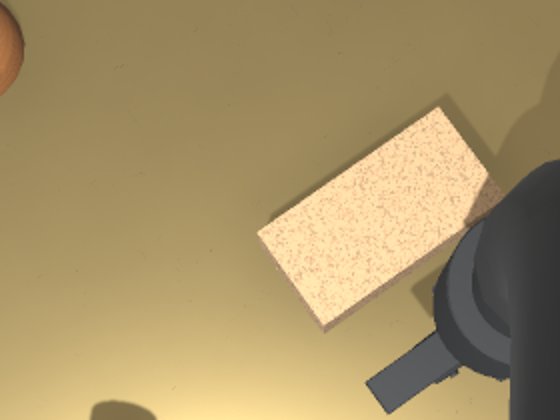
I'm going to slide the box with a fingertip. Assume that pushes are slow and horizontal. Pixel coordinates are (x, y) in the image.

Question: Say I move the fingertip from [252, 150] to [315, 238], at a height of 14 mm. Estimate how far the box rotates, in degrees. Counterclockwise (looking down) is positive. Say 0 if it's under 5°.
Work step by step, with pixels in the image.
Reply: In the image, it goes mostly down.
The center of mass is at [380, 222].
The push's line passes left of the center of mass.
Pushing down, left of the center of mass, turns it counterclockwise.
Answer: 16
